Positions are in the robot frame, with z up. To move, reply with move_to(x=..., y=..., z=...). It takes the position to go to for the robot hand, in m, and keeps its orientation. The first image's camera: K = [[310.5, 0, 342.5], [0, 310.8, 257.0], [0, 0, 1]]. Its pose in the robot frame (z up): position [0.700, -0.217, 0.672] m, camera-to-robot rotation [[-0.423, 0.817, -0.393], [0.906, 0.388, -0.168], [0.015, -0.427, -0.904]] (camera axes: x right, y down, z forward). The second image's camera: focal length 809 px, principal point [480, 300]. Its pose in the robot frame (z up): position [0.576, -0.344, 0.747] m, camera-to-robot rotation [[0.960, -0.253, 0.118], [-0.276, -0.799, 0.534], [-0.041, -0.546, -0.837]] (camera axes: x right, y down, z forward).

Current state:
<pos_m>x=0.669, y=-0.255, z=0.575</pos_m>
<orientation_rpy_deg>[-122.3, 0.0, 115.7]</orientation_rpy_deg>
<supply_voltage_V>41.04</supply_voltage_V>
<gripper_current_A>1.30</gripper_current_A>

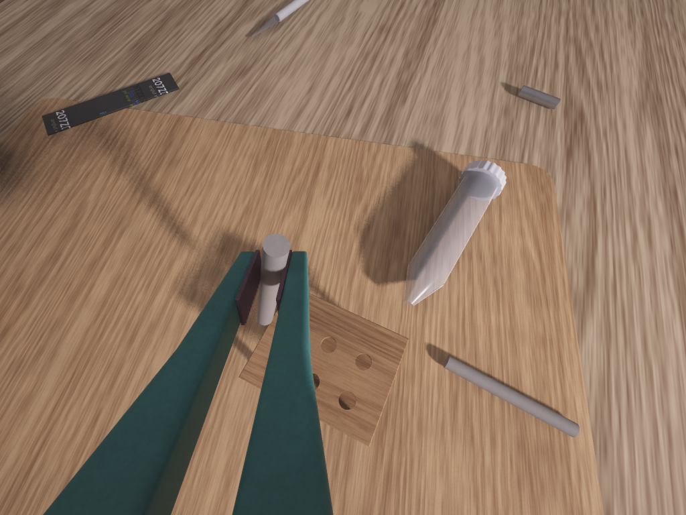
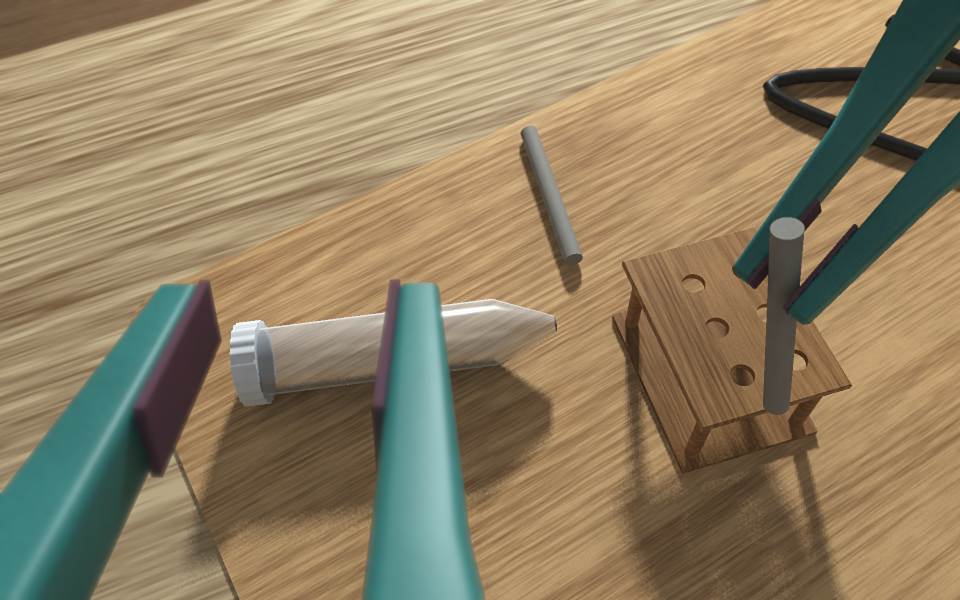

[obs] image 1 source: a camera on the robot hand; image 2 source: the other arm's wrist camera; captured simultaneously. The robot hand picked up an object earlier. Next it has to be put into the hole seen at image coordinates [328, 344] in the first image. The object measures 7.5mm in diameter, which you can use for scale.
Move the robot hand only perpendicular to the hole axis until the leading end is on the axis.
move_to(x=0.667, y=-0.223, z=0.575)
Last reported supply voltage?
41.04 V
